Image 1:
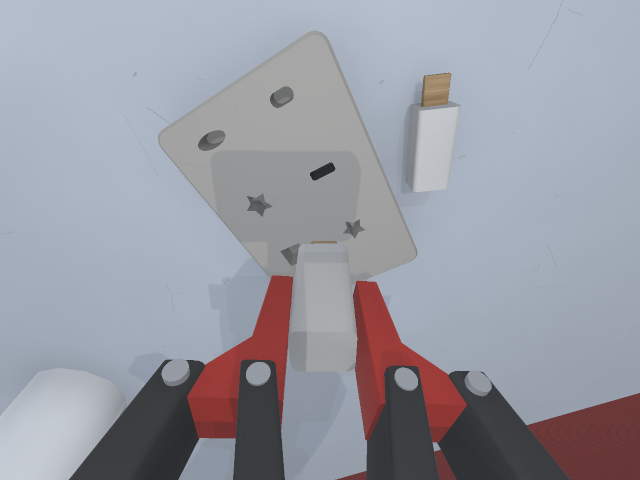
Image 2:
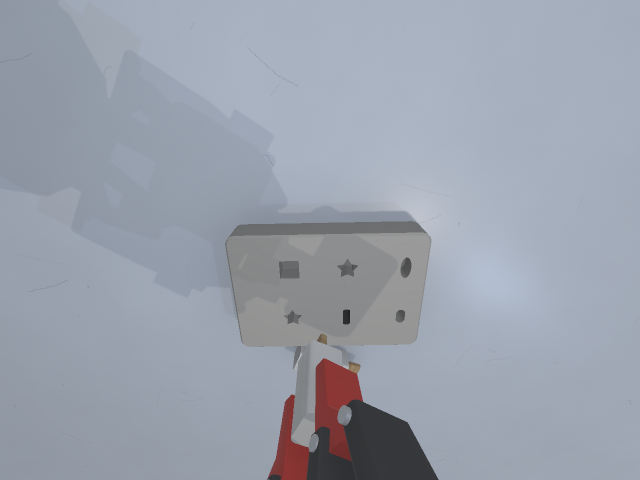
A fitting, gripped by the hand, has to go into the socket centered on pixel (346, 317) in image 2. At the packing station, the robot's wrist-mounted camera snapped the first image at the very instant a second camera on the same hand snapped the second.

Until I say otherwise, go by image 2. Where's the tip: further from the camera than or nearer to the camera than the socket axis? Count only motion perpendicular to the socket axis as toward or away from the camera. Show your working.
Image 2: tip at [319, 341], socket at [346, 317]
Image 1: tip at [323, 244], socket at [322, 171]
Let g be the gap along the axis, d the offset away from image 2's camera, and s the offset to the right in image 2
s ≈ -15.9 mm
In image 2 it looks 10.5 mm out along the axis: 0.63 g + 0.78 d + 0.05 s = 10.5
In image 1 it looks -1.1 mm across the axis (right is positive): 0.88 d - 0.47 s = -1.1
Solving: g = 30.0 mm, d = -9.7 mm
Final answer: nearer

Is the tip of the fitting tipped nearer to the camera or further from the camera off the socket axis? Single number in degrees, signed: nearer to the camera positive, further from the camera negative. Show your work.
If it were straight, the fitting would be seen about 43° from end-on
It's seen about 41° from end-on
Its tail end leans 43 - 41 = 2° nearer to the camera, so its tip points further from the camera
Final answer: -2

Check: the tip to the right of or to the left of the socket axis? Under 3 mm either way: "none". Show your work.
Tip at [319, 341], socket at [346, 317]
Gap along the axis ≈ 29.9 mm
Pushed straight in, it lands at [319, 306]
Its miss has a component of 25.7 px to the left
Scale that way ≈ 1.61 px/mm
Offset = 25.7 / 1.61 = 16.0 mm
Final answer: left

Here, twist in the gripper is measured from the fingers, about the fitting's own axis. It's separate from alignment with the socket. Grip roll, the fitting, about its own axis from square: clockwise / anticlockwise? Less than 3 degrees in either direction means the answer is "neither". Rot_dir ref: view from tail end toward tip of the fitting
anticlockwise

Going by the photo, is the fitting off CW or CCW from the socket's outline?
It's off 26° CW.

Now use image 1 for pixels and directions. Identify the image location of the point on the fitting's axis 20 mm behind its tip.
[323, 279]

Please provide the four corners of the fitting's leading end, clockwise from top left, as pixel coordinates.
[310, 241], [336, 240], [336, 247], [311, 247]

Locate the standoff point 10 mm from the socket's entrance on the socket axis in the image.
[323, 180]

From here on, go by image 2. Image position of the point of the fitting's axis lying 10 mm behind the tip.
[319, 355]

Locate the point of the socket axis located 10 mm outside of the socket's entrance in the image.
[347, 328]

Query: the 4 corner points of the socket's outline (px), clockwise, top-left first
[343, 309], [350, 309], [349, 324], [342, 324]

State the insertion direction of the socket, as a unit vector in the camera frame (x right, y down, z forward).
[0.00, -0.40, 0.92]

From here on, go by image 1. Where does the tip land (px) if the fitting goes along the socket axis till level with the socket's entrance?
[322, 209]
